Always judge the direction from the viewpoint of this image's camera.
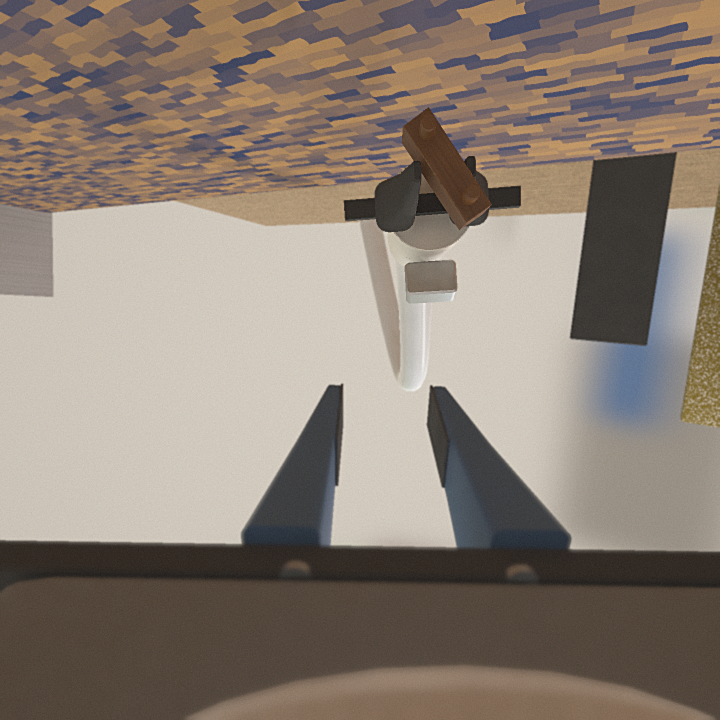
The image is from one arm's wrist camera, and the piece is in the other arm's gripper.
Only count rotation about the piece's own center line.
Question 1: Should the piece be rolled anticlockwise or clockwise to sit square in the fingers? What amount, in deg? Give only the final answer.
30.9° clockwise
